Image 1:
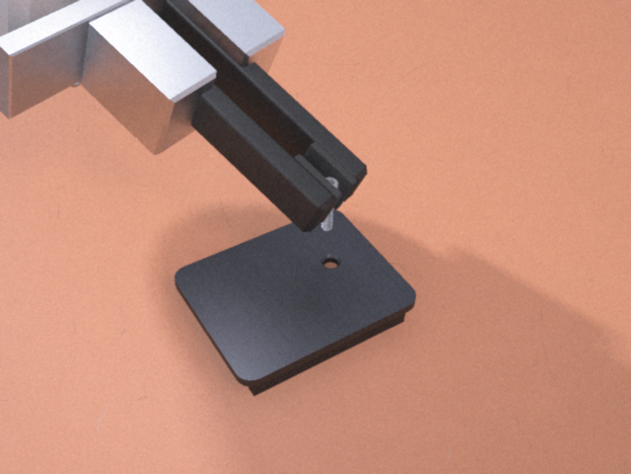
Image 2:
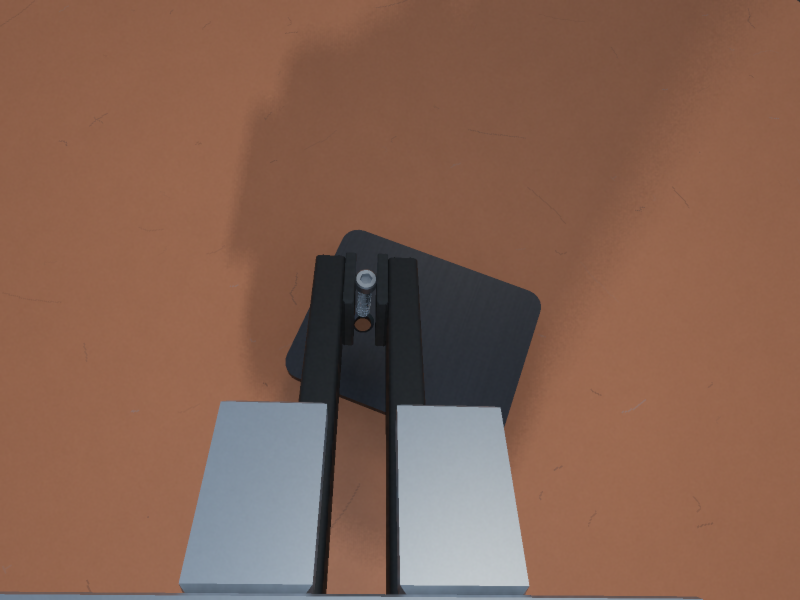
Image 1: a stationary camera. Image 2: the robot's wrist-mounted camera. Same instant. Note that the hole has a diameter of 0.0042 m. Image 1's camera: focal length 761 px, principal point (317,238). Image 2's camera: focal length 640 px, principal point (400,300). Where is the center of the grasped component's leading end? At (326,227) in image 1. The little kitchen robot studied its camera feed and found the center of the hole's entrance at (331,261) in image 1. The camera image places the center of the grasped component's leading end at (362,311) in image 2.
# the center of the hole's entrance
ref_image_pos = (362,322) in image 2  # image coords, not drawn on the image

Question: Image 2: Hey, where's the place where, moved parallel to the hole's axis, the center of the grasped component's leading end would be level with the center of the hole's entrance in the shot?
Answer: (362,329)
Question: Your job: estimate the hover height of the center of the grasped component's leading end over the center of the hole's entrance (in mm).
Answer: 12 mm
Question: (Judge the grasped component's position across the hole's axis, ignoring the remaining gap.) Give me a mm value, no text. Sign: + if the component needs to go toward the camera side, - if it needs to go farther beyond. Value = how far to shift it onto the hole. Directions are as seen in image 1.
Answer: 1
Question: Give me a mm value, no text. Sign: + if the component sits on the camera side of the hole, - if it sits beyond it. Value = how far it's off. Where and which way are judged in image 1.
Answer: -1
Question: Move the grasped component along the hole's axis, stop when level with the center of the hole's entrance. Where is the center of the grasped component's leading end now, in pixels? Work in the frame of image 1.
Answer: (325,257)
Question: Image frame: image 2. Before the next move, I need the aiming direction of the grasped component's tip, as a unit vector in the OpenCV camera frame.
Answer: [-0.09, 0.43, 0.90]
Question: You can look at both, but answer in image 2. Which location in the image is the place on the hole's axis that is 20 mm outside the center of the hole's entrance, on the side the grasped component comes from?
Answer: (363,288)
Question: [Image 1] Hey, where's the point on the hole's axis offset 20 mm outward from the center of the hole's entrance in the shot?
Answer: (334,208)
